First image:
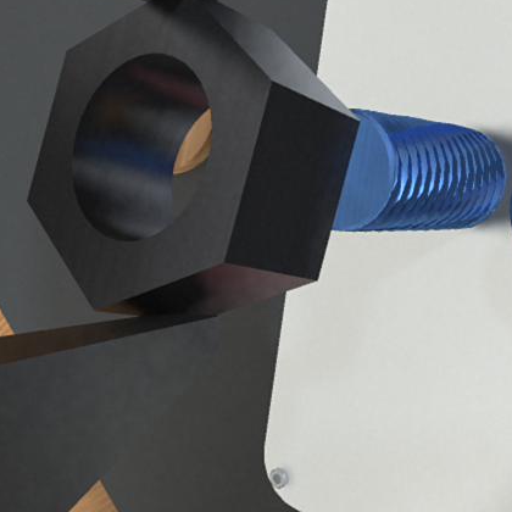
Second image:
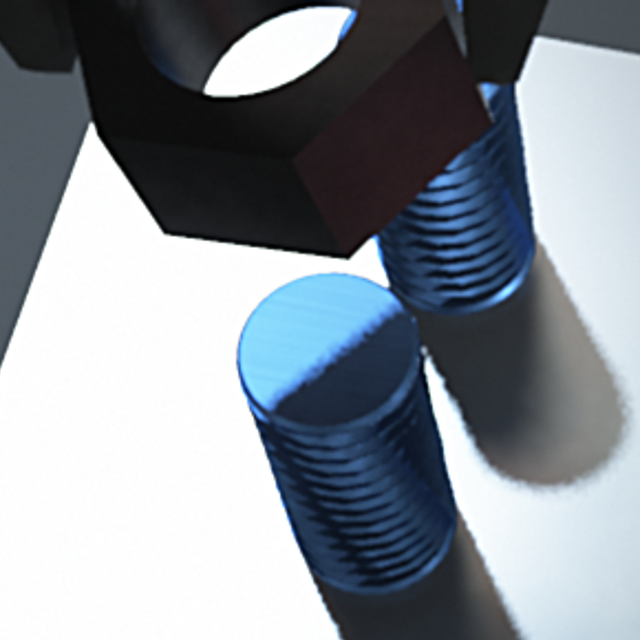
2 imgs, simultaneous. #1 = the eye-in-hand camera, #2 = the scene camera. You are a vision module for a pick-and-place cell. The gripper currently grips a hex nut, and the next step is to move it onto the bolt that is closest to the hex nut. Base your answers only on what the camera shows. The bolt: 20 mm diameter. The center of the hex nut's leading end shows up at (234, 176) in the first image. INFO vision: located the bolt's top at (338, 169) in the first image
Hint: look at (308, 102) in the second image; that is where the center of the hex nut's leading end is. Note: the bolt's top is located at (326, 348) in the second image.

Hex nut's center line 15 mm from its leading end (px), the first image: (150, 150)
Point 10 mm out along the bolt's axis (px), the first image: (301, 167)
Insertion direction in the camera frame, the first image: [0.61, -0.01, 0.79]
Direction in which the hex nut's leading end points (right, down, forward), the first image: [0.60, 0.16, 0.78]
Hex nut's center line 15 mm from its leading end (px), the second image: (256, 5)
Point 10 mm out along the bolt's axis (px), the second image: (312, 300)
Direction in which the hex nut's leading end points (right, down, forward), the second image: [0.19, 0.39, 0.90]
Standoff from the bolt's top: 34 mm
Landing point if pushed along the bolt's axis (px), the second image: (355, 289)
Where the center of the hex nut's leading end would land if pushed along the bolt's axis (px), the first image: (378, 183)

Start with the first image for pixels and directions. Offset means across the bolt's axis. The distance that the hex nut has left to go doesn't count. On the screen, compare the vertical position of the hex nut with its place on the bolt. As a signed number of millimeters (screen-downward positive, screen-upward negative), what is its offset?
+2 mm

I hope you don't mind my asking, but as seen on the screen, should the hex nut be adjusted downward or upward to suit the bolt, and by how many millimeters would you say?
Upward, 2 mm

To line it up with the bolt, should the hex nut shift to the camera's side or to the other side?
the other side

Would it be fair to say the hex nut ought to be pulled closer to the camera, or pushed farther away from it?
pushed

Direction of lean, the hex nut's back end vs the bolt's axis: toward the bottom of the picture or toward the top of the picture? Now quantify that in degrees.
Up, 9 deg

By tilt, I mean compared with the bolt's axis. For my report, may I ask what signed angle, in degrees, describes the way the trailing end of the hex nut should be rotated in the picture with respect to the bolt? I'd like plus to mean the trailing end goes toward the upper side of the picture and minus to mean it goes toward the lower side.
-9°

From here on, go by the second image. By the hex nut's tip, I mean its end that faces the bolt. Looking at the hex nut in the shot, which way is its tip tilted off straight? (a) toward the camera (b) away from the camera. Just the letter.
a
